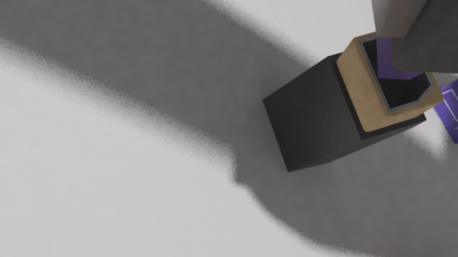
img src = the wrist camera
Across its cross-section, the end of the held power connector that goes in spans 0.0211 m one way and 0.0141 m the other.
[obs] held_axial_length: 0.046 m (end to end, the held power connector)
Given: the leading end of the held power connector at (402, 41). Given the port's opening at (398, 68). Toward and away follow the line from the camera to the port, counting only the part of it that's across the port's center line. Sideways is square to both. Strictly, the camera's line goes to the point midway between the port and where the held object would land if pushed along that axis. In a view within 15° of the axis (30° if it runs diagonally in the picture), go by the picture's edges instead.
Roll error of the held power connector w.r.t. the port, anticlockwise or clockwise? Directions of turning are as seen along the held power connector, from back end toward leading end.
Clockwise
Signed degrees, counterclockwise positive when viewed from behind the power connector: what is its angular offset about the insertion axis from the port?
-19
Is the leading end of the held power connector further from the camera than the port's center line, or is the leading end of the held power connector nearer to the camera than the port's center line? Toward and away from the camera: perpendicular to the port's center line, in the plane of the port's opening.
Nearer
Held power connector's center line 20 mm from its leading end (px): (444, 6)
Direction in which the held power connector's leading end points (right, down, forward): [-0.08, 0.19, 0.98]
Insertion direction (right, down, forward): [-0.06, 0.25, 0.97]
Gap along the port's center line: 0.015 m
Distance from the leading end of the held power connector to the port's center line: 0.006 m
